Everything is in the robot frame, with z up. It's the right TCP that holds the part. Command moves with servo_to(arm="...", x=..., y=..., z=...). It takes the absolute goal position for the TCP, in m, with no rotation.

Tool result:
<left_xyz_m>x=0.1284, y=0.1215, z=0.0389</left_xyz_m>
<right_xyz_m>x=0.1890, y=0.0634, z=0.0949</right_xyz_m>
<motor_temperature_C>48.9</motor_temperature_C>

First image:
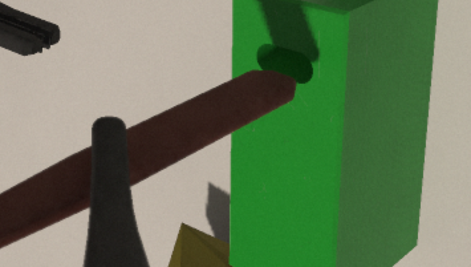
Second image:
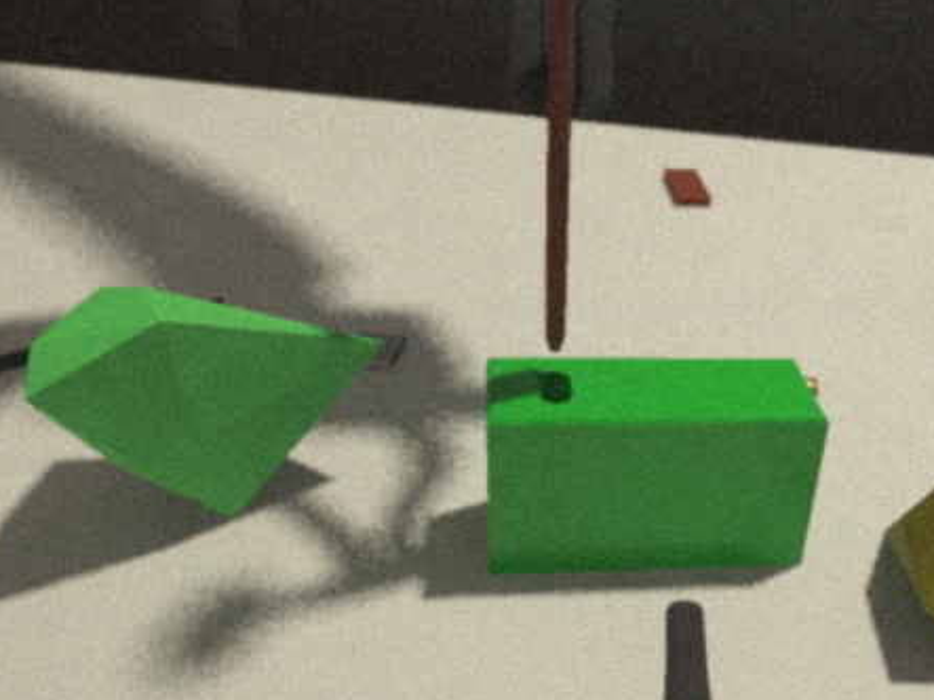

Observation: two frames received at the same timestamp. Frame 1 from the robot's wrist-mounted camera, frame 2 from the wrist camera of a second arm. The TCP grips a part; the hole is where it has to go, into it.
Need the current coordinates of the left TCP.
x=0.1284, y=0.1215, z=0.0389
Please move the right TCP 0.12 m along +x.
servo_to(arm="right", x=0.3090, y=0.0634, z=0.0949)
